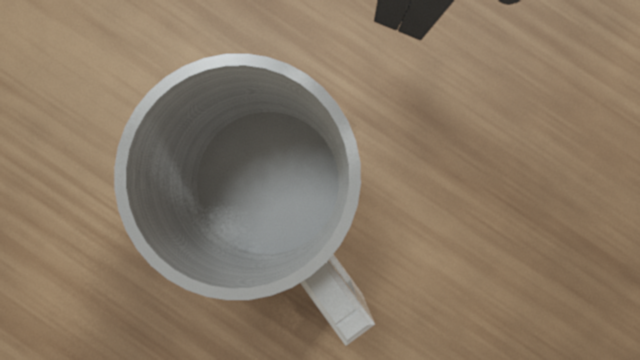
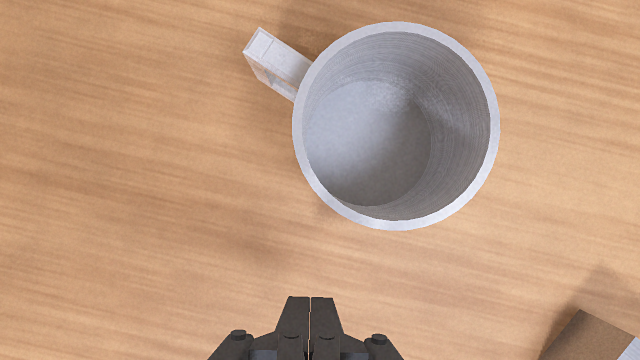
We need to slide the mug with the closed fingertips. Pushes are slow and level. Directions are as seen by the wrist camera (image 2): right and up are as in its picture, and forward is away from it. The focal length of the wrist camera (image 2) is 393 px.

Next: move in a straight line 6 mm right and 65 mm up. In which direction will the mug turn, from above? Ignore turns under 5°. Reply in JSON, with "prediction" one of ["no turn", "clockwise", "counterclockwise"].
{"prediction": "clockwise"}
